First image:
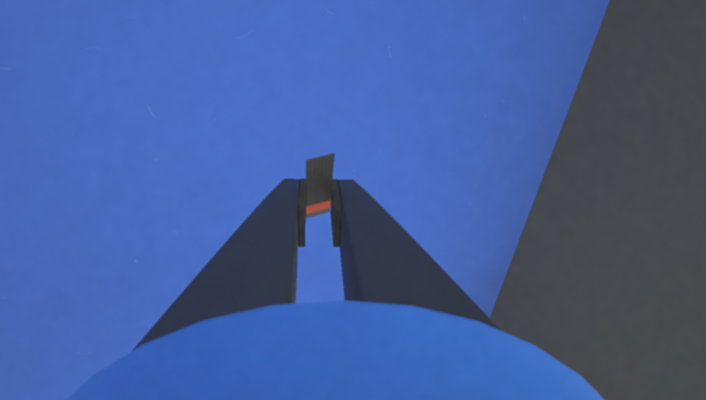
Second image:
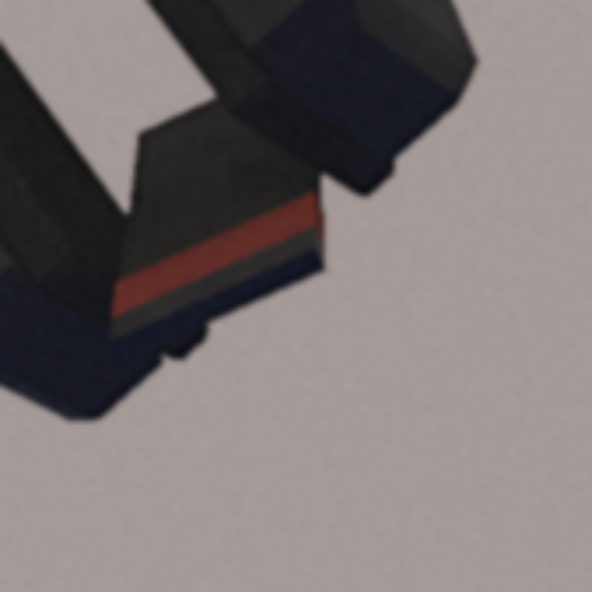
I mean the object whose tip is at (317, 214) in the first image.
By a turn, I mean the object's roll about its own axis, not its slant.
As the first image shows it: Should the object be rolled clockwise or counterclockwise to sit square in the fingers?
Clockwise

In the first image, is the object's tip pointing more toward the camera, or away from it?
Away

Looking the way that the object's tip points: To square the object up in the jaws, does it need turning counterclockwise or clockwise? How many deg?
Clockwise, 17°
